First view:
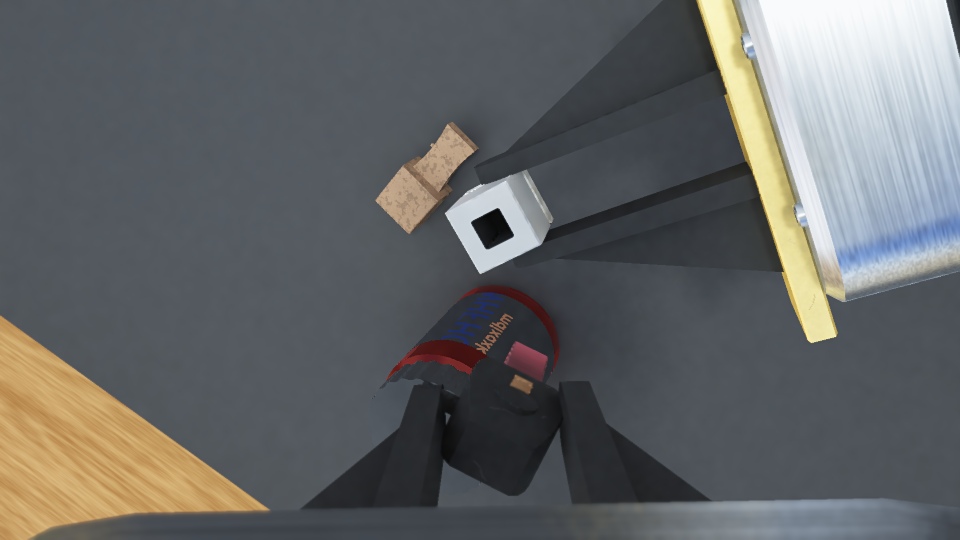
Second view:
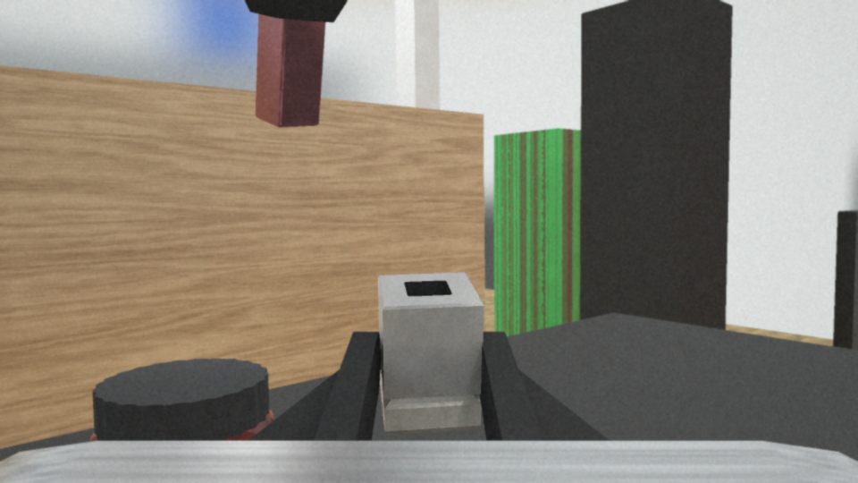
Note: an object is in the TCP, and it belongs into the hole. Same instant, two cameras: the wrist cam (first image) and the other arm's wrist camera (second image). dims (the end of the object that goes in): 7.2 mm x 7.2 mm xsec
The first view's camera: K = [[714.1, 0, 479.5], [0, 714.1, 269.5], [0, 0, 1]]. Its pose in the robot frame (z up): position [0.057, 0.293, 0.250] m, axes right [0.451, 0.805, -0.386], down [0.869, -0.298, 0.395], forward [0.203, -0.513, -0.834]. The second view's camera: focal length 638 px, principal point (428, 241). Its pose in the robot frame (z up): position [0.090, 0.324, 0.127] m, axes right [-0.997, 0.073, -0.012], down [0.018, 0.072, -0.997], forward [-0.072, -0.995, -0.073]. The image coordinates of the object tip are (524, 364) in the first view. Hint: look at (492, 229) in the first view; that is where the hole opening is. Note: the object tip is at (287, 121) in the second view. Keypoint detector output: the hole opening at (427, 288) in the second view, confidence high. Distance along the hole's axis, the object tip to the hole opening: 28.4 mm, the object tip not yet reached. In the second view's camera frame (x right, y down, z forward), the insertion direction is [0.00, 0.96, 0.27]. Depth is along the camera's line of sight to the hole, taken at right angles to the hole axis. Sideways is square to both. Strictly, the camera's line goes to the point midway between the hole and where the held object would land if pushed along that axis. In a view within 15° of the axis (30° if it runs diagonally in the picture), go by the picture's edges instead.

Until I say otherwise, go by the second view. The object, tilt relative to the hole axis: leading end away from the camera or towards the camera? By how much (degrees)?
6.6 deg away
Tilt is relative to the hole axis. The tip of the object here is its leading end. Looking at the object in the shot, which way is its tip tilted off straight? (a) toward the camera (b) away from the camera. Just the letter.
b
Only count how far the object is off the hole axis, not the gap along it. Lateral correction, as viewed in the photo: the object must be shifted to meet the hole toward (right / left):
Right
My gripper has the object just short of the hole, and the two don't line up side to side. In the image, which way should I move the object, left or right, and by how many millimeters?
Right, 21.8 mm
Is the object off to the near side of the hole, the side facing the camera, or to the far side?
near
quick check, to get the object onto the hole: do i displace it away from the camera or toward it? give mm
away from the camera, 1.7 mm
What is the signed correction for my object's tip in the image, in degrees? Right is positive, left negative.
6.6°
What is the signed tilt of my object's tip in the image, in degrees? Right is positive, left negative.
-6.6°
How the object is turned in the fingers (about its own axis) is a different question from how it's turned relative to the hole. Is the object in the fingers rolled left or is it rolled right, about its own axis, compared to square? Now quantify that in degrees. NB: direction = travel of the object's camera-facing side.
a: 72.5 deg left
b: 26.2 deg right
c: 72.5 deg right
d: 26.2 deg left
d
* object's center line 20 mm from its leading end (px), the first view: (510, 401)
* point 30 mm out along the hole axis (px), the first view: (459, 273)
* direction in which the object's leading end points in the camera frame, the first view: [0.17, -0.18, 0.97]
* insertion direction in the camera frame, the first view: [0.22, -0.33, 0.92]
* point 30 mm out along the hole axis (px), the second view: (427, 109)
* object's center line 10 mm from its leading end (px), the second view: (290, 54)
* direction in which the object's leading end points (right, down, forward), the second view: [-0.13, 0.92, 0.36]
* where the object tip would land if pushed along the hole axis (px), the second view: (297, 296)
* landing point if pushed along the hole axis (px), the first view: (544, 308)
